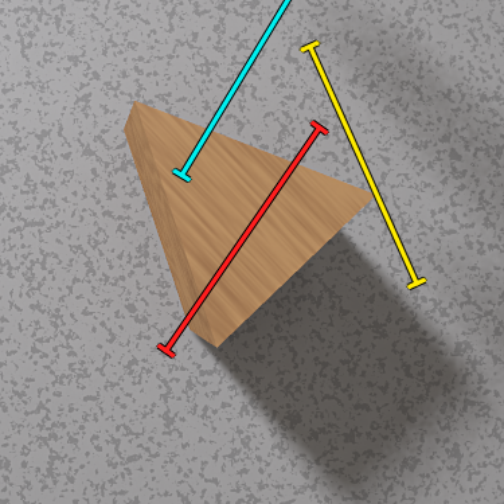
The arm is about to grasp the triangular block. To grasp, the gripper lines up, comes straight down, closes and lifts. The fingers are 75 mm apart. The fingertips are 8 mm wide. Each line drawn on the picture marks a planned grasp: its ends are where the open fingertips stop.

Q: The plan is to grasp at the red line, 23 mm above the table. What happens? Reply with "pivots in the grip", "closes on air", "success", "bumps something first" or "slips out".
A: success
